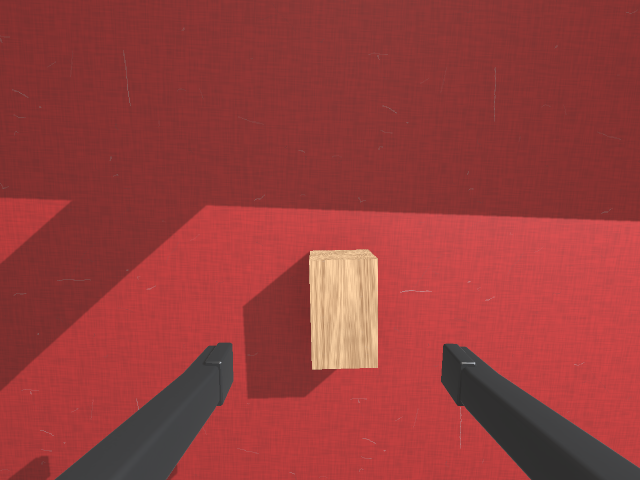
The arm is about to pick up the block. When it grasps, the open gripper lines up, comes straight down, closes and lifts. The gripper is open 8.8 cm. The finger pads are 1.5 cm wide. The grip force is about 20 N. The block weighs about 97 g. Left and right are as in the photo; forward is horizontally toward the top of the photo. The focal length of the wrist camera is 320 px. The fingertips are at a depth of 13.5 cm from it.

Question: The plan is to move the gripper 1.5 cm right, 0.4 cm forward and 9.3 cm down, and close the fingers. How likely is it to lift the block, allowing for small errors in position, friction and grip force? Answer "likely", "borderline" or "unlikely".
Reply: borderline

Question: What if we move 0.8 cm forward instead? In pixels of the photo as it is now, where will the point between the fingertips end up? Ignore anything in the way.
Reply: [338, 343]

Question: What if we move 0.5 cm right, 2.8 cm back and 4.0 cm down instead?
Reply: [340, 374]

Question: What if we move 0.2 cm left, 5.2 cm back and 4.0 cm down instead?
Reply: [328, 413]

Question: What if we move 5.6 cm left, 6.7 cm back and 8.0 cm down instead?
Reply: [249, 395]

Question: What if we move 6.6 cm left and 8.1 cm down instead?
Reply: [230, 301]

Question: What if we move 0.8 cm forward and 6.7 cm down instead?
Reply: [330, 296]

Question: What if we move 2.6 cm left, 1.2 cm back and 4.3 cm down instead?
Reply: [285, 343]
